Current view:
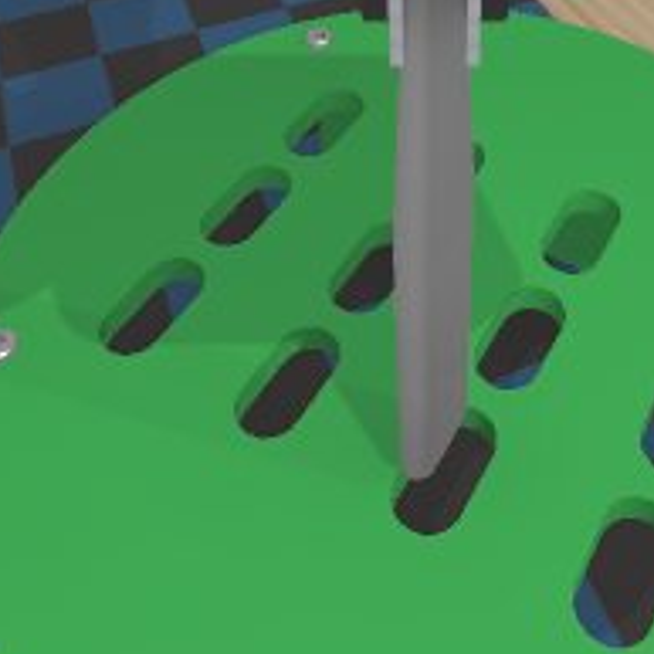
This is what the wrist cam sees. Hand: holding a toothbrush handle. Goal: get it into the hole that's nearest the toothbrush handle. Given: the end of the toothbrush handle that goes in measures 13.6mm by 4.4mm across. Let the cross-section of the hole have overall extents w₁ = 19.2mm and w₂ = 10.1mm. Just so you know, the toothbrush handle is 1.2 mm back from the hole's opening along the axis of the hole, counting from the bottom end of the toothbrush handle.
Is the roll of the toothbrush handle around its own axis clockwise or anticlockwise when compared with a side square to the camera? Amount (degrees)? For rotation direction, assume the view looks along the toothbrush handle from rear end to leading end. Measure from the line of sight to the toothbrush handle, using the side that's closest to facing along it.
29.7 degrees clockwise
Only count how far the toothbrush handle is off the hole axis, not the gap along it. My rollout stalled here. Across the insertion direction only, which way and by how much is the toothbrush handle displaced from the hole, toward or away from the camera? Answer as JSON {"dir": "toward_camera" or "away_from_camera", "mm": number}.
{"dir": "away_from_camera", "mm": 1.6}
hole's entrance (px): [445, 466]
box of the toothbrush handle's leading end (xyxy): [414, 425, 453, 477]
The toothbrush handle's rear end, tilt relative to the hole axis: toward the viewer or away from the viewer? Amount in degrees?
0.0 degrees
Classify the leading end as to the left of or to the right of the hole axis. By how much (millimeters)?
1.5 mm left
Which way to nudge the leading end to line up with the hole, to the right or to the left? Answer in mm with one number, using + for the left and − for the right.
-1.5
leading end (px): [434, 450]
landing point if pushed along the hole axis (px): [434, 455]
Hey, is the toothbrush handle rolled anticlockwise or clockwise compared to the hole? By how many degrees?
0.0 degrees
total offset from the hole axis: 2.2 mm
